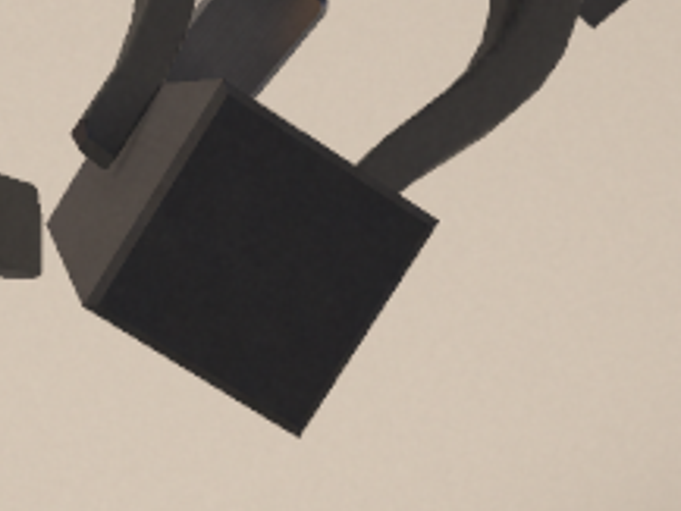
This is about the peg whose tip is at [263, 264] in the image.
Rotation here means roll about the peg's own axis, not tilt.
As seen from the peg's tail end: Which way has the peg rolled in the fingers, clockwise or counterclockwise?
clockwise
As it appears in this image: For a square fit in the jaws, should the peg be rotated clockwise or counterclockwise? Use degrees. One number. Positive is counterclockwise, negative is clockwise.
-5
